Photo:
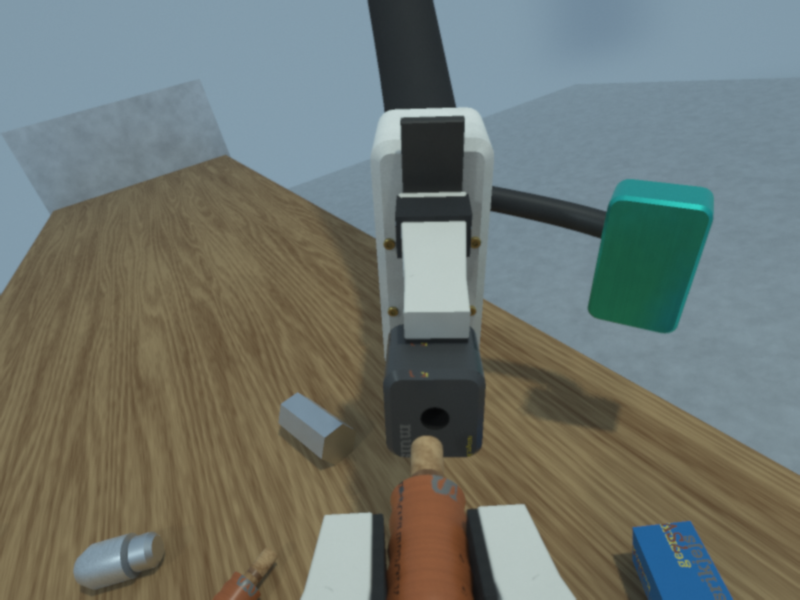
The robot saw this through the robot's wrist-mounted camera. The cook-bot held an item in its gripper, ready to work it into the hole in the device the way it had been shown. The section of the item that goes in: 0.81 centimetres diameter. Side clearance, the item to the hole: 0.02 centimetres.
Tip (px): (426, 447)
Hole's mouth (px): (434, 418)
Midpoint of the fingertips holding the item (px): (425, 541)
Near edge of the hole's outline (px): (434, 407)
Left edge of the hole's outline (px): (420, 419)
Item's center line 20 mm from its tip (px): (428, 511)
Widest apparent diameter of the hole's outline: 29 px
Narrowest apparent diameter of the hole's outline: 23 px
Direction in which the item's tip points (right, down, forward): [0.04, -0.46, 0.89]
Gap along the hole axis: 14.2 mm
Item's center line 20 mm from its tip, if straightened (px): (428, 511)

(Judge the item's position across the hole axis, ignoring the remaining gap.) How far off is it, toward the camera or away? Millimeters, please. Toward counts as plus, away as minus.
+2.8 mm

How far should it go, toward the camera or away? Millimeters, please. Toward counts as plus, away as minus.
-2.8 mm

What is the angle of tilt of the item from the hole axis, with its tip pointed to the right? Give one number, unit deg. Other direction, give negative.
0.0

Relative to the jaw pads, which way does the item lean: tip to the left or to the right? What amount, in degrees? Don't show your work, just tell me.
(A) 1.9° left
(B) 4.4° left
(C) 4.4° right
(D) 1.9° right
C
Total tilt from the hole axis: 0.0°
